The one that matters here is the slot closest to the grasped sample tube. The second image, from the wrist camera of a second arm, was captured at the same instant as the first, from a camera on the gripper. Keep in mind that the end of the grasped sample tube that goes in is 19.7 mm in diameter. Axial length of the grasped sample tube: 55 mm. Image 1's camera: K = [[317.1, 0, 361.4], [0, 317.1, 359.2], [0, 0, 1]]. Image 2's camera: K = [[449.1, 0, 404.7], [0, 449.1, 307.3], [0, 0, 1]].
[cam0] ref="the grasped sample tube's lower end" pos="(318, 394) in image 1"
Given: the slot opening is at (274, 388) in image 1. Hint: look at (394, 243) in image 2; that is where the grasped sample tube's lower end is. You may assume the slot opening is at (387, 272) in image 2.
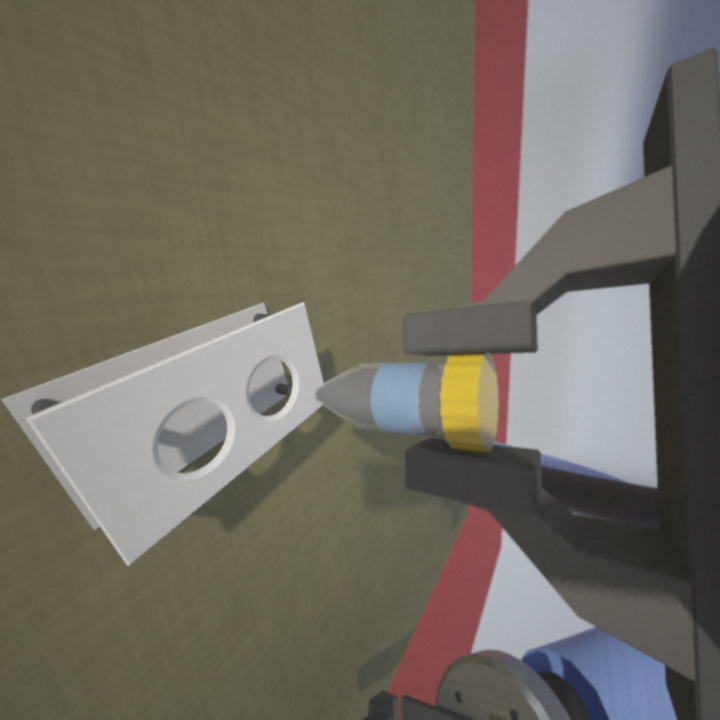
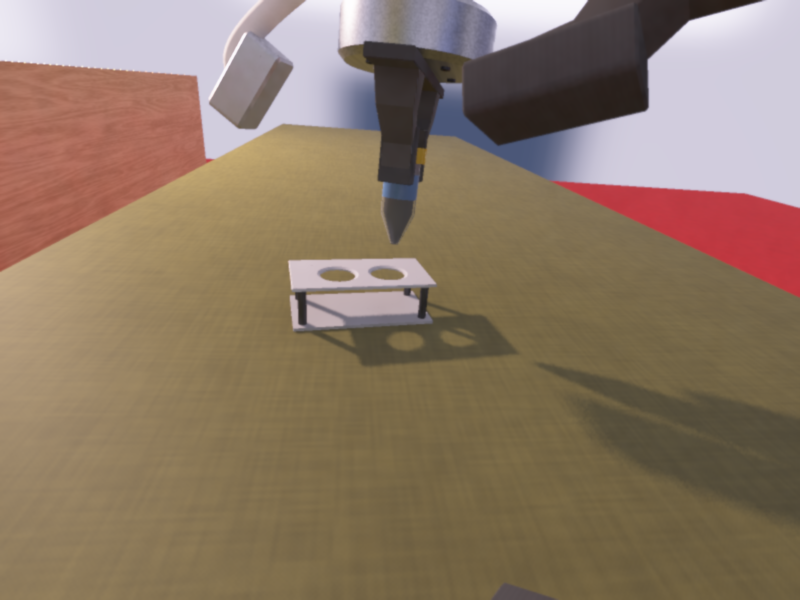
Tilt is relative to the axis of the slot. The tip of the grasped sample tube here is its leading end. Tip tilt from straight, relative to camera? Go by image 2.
6.3° toward the camera.
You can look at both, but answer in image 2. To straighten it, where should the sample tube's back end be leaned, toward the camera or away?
It should be leaned toward the camera.
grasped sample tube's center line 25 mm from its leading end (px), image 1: (383, 396)
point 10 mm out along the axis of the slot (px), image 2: (388, 257)
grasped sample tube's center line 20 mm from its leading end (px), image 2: (398, 209)
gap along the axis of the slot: 19 mm
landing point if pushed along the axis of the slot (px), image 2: (392, 272)
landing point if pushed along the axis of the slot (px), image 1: (280, 386)
